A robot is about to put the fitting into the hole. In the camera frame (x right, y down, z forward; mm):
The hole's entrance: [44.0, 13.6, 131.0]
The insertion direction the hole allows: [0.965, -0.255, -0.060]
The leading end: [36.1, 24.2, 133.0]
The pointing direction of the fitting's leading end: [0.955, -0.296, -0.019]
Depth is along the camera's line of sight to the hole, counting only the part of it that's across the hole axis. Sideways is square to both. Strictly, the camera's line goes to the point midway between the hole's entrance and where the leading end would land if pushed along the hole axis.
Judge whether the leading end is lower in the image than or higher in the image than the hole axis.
lower

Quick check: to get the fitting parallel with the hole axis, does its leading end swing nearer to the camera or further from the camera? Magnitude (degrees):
nearer, 2°

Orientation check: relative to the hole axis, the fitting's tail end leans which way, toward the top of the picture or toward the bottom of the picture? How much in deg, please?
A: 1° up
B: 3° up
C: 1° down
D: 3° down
D

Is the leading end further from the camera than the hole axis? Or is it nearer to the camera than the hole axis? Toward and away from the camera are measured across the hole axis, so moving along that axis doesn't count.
further
